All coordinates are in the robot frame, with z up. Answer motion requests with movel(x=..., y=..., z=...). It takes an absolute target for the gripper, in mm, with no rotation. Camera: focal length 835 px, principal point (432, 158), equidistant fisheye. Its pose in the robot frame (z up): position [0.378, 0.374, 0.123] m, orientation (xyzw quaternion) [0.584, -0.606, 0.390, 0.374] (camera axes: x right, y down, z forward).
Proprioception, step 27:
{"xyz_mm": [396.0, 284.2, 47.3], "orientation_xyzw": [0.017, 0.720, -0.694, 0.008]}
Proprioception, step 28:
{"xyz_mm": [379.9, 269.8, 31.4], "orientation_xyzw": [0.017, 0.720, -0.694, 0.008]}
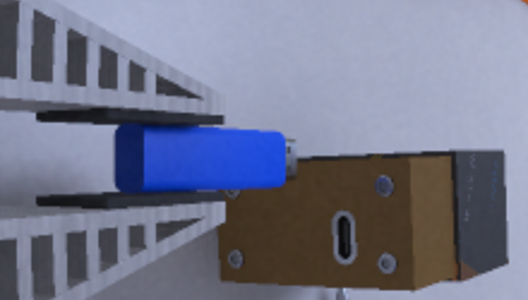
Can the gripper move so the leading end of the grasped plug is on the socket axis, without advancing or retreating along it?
movel(x=363.5, y=269.8, z=36.6)
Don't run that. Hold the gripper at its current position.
movel(x=379.9, y=269.8, z=31.4)
